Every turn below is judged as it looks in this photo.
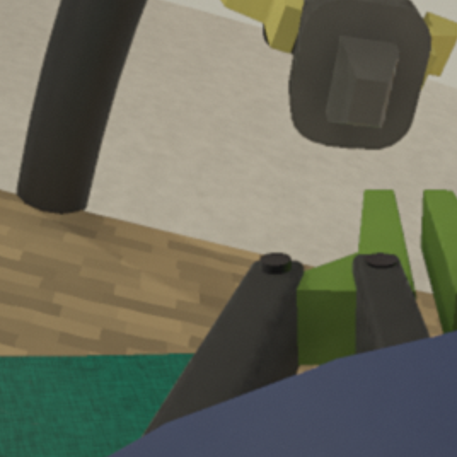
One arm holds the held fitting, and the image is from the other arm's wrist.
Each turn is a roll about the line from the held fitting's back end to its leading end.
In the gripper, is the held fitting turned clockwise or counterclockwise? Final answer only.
counterclockwise
